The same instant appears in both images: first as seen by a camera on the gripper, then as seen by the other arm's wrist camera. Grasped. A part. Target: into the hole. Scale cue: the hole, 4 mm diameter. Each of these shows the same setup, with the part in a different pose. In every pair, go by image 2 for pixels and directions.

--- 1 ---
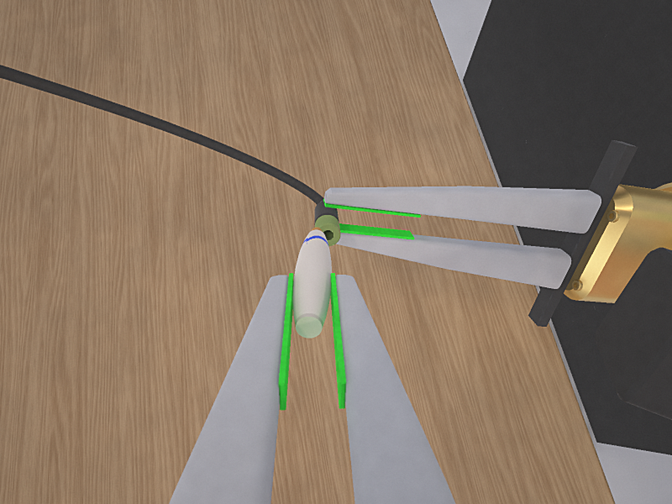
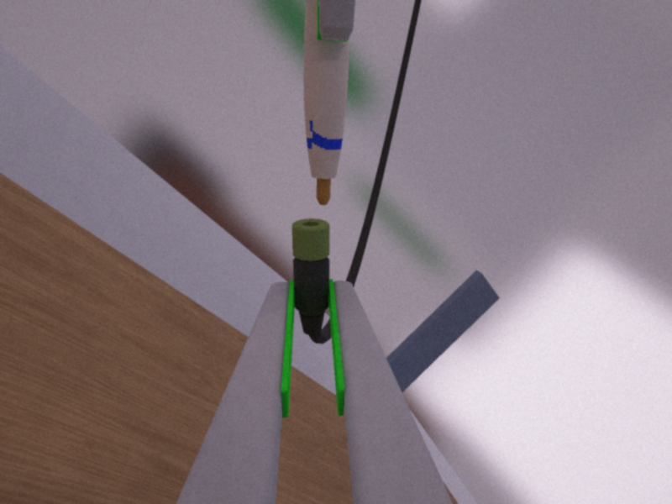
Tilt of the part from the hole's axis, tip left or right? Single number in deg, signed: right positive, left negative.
-1.3
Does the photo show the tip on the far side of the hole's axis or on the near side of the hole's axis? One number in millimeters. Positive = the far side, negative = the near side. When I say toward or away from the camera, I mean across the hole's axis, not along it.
4.5

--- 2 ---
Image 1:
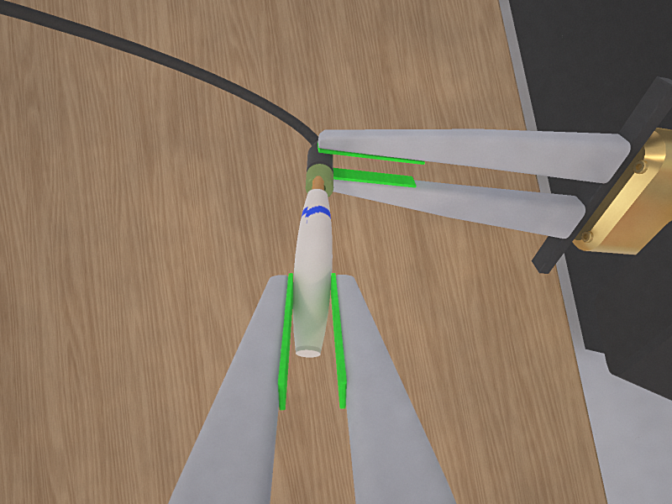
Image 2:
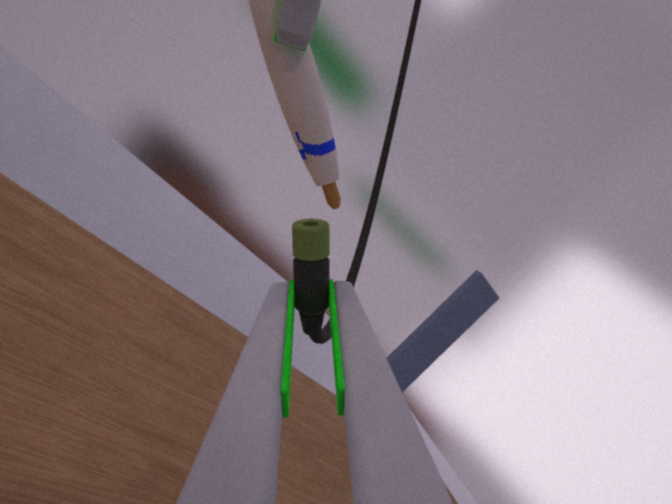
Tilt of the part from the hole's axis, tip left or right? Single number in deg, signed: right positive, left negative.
17.5
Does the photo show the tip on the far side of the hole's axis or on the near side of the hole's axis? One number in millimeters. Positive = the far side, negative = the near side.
1.4

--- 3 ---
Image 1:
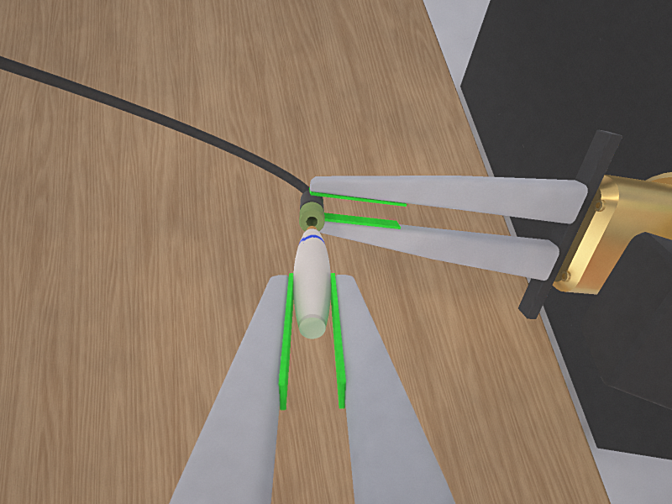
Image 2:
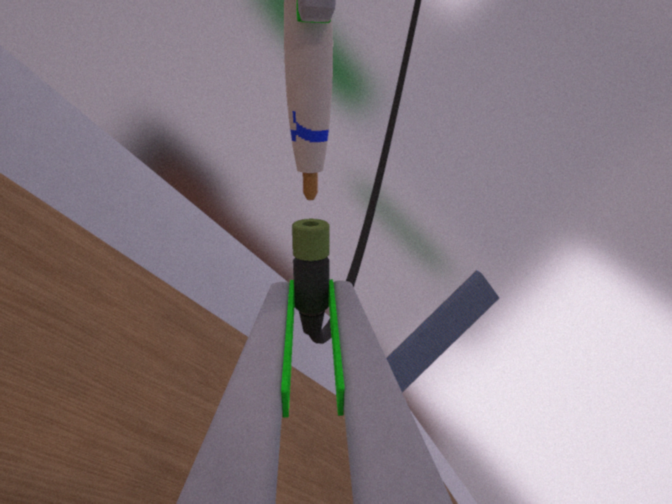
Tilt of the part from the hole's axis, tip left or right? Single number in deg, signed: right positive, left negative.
0.0
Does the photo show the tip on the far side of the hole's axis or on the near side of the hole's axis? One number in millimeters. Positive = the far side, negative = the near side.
0.0

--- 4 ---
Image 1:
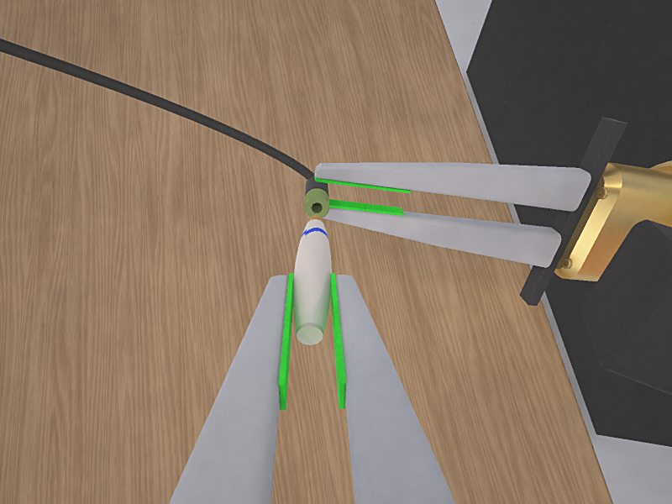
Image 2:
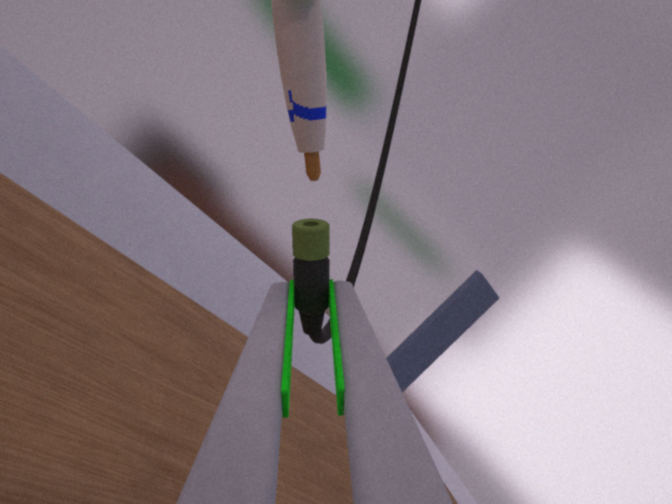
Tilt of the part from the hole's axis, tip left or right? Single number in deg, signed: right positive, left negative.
5.3
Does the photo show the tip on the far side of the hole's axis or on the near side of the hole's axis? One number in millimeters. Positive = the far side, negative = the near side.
0.5

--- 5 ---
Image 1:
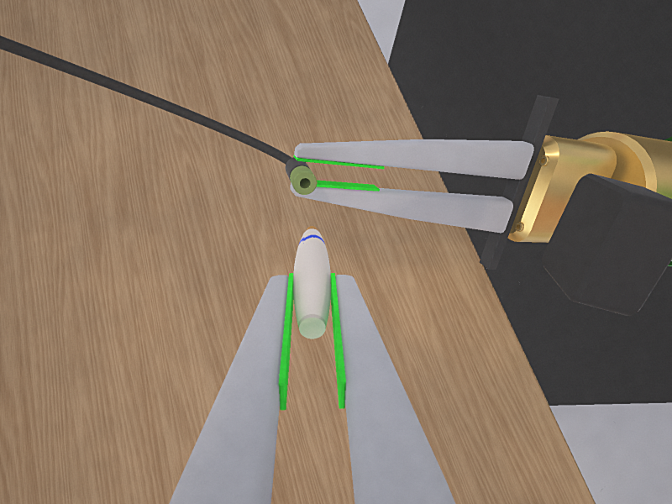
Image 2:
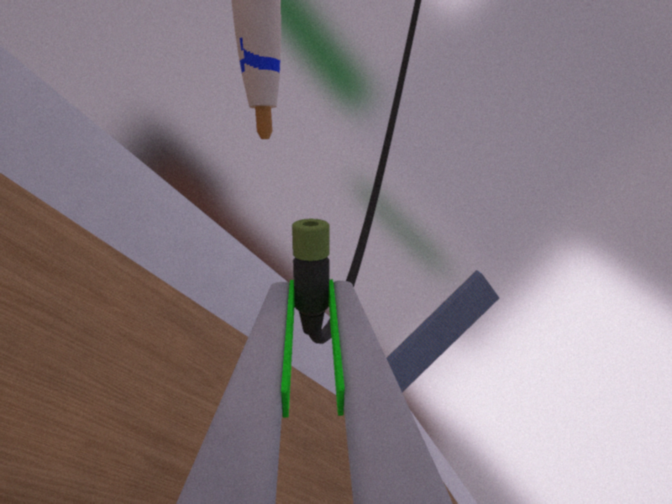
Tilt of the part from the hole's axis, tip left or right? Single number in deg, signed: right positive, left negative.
1.4

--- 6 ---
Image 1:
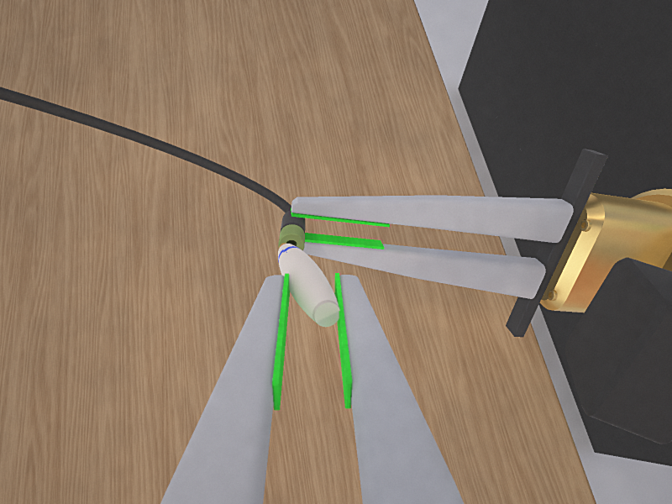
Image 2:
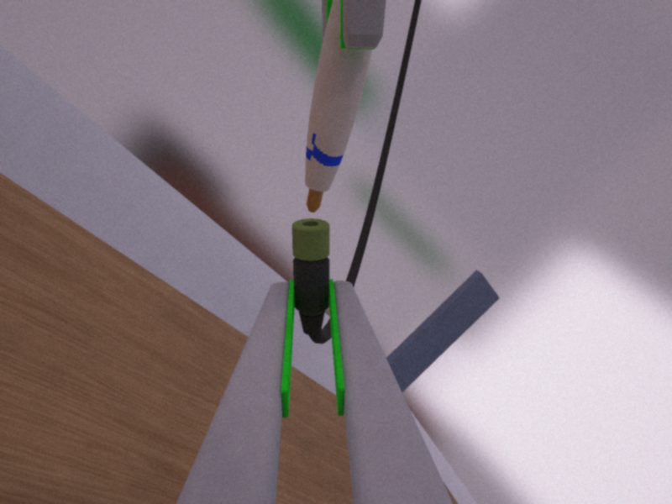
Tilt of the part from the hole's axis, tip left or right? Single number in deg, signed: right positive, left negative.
-11.4
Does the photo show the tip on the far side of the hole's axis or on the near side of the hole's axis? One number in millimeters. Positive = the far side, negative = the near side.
2.7
